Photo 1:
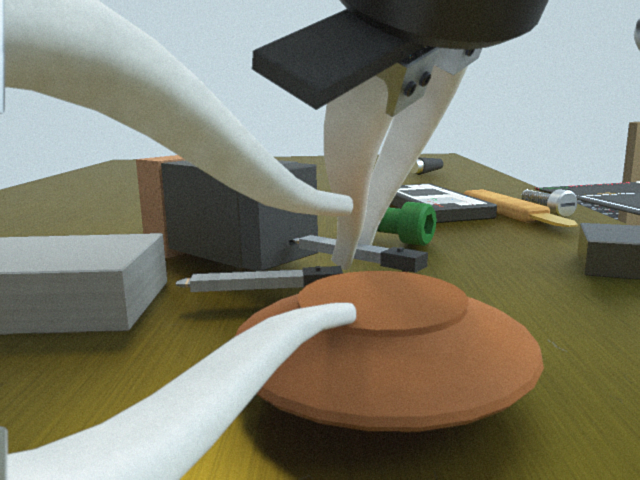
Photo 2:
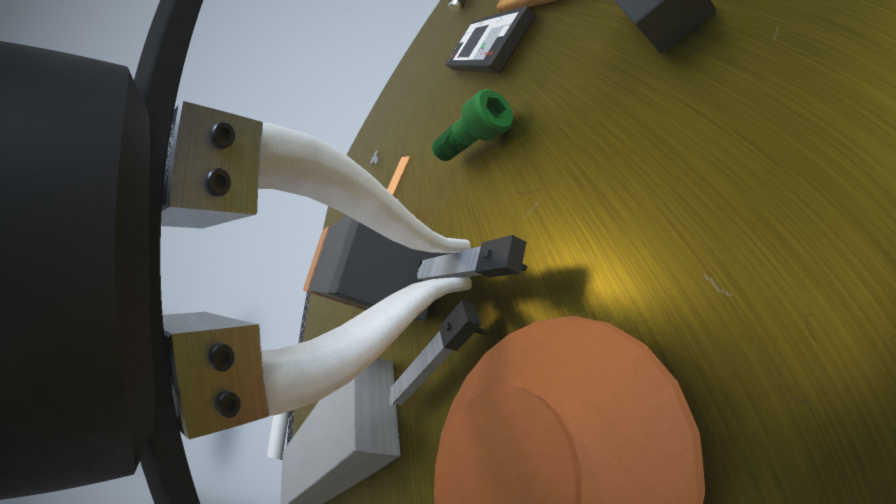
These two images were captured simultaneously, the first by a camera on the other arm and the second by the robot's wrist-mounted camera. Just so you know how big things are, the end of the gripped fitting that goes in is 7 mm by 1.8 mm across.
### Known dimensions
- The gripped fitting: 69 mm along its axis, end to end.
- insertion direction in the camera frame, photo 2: [-0.50, 0.08, 0.86]
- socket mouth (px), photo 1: (294, 241)
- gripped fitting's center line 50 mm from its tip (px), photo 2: (481, 260)
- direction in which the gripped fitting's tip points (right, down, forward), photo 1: [-0.78, -0.14, 0.61]
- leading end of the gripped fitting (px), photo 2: (418, 272)
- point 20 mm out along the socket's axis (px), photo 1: (325, 248)
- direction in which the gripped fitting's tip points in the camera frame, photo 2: [-0.51, 0.13, 0.85]
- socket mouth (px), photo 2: (420, 269)
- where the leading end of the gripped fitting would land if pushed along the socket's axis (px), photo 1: (291, 239)
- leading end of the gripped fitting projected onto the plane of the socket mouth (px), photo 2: (416, 272)
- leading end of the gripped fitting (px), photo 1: (294, 239)
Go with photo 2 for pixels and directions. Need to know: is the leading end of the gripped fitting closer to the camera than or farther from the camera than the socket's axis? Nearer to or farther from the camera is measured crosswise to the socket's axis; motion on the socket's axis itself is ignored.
closer
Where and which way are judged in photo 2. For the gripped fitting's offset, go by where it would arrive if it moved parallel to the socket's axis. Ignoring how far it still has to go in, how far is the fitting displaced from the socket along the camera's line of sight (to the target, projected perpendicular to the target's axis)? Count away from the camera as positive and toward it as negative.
-2 mm
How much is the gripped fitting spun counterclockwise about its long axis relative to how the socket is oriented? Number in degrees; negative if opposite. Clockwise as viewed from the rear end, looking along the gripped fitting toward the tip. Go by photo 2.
-1.0
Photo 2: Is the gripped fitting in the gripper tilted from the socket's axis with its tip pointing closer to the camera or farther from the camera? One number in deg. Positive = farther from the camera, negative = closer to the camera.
-1.2
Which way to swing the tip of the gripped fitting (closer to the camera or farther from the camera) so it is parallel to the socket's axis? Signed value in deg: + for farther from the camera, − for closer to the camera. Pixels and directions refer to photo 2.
+1.2
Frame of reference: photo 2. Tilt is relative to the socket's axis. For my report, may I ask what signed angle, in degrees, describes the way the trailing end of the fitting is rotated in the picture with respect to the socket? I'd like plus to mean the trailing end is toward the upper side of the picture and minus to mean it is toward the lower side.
+3.0°
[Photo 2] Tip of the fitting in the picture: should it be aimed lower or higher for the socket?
higher
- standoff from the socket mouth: 2 mm
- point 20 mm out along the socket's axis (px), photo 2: (441, 267)
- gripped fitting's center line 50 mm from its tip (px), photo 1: (382, 255)
